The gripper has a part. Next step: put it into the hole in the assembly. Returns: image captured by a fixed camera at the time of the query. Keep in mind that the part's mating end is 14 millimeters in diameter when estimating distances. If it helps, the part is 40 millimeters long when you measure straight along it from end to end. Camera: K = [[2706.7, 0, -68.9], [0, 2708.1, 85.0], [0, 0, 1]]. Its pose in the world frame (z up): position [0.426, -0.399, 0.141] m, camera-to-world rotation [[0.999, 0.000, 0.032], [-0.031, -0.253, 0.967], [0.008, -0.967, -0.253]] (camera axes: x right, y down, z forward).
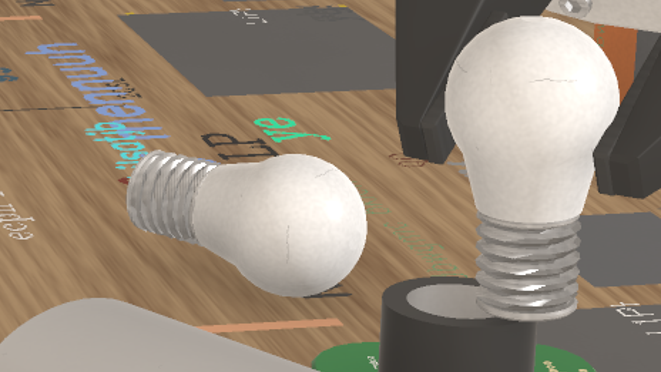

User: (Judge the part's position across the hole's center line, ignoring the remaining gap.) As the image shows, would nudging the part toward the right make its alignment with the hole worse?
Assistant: Yes
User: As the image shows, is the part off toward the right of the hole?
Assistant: Yes
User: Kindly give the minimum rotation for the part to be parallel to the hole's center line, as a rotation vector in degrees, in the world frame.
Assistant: [0, 2, 0]
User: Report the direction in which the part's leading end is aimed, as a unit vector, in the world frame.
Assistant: [0.04, 0.00, -1.00]
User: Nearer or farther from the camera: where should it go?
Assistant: farther
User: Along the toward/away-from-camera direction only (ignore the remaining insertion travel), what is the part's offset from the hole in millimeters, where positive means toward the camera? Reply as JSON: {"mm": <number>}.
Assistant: {"mm": 4.2}
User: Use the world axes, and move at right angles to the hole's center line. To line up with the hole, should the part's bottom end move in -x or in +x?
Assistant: -x
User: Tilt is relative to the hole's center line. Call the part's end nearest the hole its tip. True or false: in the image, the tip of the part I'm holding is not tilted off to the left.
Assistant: True
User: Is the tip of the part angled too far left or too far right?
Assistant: Too far right
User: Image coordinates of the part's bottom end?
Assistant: (526, 305)
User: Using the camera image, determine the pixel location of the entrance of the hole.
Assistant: (459, 301)
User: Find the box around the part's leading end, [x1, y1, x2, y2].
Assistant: [476, 289, 576, 322]
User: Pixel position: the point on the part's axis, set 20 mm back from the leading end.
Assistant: (530, 164)
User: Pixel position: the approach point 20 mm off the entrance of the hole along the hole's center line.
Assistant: (468, 161)
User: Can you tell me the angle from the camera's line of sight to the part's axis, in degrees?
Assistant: 71
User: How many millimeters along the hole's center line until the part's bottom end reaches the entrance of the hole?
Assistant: 1.5 mm
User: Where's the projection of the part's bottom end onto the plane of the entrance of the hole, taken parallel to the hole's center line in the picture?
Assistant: (525, 316)
